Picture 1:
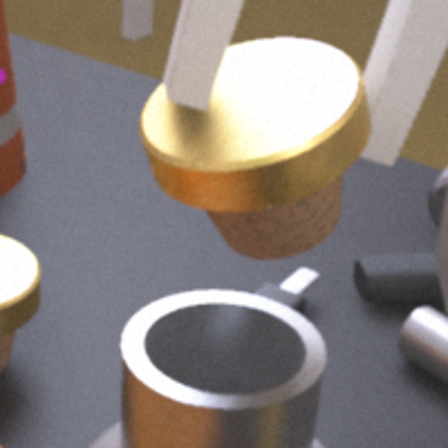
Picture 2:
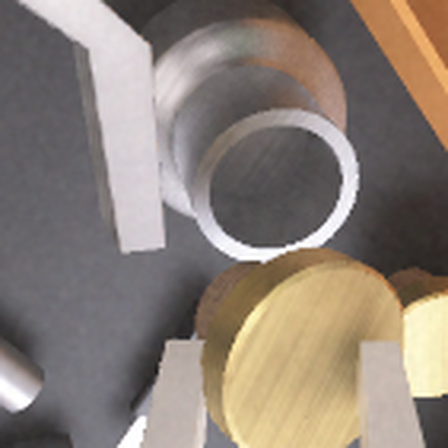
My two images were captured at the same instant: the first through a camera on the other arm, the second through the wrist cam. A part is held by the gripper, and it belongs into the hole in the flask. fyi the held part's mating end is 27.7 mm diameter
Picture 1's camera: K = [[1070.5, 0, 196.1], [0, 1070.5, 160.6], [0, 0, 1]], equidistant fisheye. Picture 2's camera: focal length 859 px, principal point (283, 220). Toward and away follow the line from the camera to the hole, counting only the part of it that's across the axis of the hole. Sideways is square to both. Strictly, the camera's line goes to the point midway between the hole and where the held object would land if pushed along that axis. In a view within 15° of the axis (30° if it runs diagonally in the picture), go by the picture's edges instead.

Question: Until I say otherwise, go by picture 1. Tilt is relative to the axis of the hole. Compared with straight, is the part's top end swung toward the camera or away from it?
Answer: The top end is swung toward the camera.

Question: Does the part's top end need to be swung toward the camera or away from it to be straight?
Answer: The top end needs to be swung away from the camera.

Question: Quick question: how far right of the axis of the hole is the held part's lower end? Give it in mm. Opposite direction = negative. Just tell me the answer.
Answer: +7.8

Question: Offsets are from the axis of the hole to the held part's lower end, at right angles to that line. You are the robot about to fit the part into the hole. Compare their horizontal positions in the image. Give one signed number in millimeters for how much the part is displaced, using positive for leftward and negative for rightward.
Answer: -7.8 mm

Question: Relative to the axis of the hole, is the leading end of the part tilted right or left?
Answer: right

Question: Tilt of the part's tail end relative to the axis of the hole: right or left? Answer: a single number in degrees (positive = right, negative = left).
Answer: -16.6

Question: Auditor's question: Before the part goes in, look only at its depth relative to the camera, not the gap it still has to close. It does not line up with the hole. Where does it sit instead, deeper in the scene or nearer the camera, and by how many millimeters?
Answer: Deeper in the scene, 20.1 mm

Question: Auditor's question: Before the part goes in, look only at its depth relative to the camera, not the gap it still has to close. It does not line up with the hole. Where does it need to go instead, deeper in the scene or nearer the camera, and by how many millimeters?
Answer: Nearer the camera, 20.1 mm
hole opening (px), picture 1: (224, 345)
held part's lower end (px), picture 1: (281, 219)
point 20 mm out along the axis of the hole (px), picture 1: (233, 245)
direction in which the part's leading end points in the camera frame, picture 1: [0.25, 0.80, 0.55]
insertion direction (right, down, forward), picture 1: [-0.06, 0.90, 0.42]
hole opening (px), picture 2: (277, 189)
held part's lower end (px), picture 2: (244, 313)
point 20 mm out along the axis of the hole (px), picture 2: (304, 236)
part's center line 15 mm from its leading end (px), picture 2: (285, 342)
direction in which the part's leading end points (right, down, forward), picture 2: [-0.54, -0.27, 0.80]
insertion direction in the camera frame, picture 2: [-0.26, -0.47, 0.84]
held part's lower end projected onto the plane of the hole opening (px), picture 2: (229, 273)
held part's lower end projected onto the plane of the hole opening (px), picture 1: (273, 289)
